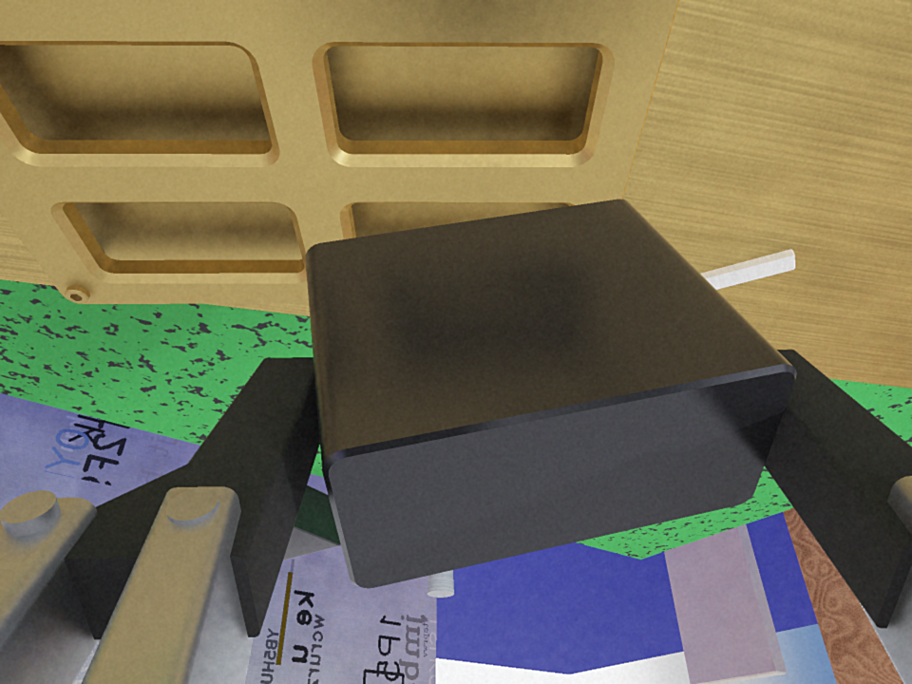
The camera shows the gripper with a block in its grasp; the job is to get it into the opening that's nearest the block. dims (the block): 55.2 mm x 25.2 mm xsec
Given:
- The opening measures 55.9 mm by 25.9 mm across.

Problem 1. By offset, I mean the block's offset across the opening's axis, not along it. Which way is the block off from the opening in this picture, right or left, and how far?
Right, 1.3 mm
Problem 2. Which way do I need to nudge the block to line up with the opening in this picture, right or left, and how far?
Left, 1.3 mm
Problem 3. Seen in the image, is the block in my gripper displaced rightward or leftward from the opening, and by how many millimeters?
Rightward, 1.3 mm
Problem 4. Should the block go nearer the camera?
Yes
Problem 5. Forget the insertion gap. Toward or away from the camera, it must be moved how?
Toward the camera
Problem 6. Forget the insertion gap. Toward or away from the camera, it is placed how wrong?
Too far away from the camera
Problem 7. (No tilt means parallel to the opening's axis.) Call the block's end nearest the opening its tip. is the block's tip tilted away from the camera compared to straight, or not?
yes
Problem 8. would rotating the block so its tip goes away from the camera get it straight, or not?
no
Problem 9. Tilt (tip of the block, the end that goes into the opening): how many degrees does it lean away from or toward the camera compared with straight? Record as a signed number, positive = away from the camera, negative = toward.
17°
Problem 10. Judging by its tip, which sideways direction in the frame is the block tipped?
Left
